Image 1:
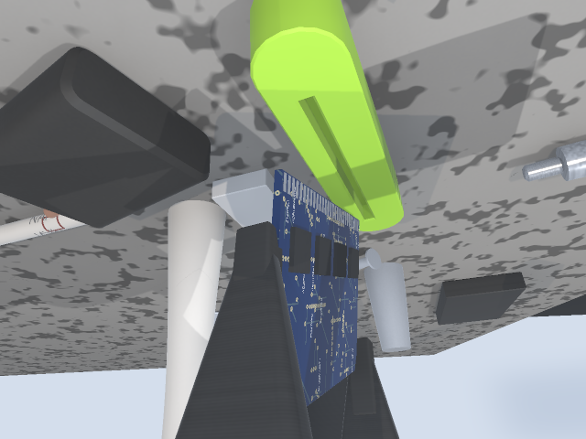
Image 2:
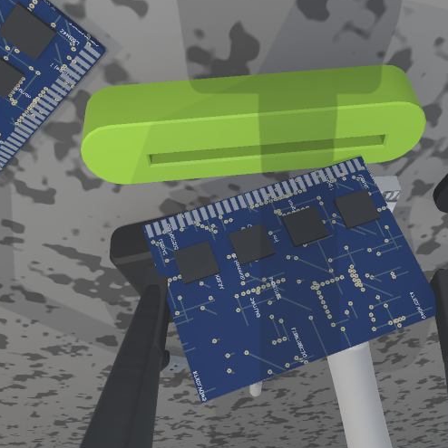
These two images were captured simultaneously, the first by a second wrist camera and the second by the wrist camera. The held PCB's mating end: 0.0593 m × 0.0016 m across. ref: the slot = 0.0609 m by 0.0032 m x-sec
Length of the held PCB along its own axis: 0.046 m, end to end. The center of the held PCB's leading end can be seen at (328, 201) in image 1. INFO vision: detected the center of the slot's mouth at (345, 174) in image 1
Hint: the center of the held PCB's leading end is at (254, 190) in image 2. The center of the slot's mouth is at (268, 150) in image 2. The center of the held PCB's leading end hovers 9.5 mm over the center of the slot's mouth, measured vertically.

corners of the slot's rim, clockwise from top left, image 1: (298, 103), (312, 98), (374, 219), (364, 221)
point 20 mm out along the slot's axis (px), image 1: (354, 242)
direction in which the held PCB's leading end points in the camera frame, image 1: [0.05, -0.99, 0.15]
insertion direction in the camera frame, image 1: [-0.06, -0.89, 0.45]
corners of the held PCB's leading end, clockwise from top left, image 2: (145, 224), (357, 156), (356, 160), (146, 227)
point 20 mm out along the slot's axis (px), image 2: (278, 209)
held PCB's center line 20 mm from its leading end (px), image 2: (284, 258)
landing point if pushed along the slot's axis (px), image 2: (251, 164)
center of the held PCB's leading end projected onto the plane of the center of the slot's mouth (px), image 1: (324, 169)

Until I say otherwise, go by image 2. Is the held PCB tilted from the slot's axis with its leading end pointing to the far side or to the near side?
near side

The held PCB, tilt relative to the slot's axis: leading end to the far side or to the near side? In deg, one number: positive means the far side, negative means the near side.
-14

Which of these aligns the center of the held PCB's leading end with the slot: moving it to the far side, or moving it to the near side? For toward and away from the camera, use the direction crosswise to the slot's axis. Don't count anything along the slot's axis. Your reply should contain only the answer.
near side

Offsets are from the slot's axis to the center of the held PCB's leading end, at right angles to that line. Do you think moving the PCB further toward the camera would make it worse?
No

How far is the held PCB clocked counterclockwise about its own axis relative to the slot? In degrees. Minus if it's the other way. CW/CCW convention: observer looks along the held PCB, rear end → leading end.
+1
